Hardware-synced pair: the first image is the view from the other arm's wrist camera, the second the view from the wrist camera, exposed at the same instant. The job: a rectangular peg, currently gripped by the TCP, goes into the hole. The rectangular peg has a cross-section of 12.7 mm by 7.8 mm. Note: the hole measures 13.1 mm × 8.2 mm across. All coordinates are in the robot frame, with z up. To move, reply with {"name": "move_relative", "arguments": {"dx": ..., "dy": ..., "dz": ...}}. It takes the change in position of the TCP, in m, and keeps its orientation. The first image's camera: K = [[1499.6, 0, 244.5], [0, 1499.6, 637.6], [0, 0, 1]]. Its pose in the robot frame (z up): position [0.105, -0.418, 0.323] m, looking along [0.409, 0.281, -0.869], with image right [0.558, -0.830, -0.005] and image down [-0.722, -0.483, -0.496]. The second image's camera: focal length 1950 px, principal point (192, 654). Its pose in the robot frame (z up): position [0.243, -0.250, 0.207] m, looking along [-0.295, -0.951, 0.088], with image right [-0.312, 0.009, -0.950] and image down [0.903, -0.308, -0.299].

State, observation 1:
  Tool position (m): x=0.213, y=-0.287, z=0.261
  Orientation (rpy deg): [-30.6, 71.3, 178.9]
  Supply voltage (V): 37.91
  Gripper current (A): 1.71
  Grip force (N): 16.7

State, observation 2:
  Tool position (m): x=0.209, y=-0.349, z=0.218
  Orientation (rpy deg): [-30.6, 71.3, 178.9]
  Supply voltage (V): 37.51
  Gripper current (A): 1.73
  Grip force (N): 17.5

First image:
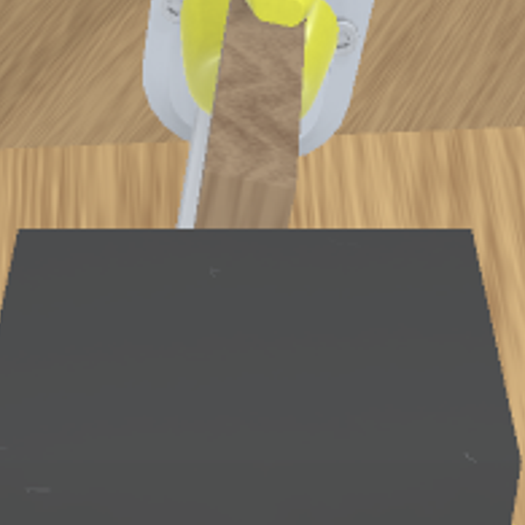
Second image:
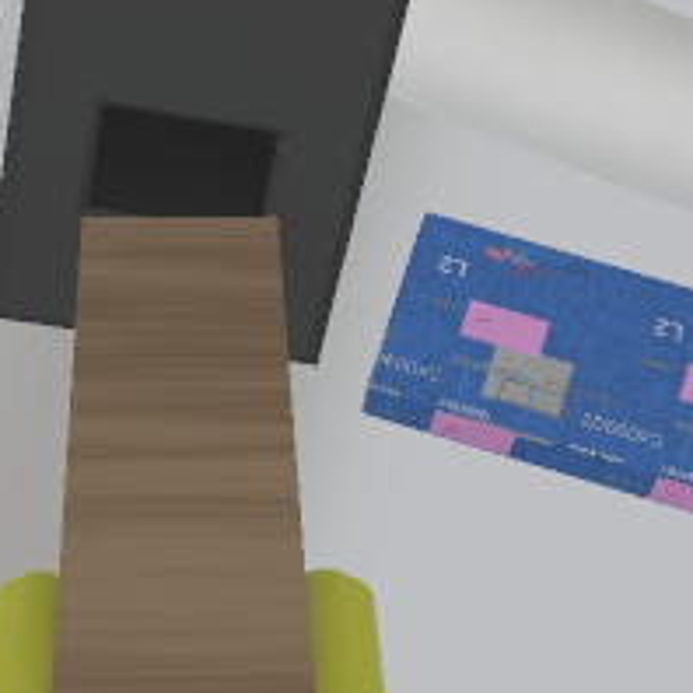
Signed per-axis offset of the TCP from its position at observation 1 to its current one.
x=-0.004, y=-0.062, z=-0.043
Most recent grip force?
17.5 N
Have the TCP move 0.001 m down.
{"name": "move_relative", "arguments": {"dx": 0.000, "dy": 0.000, "dz": -0.001}}
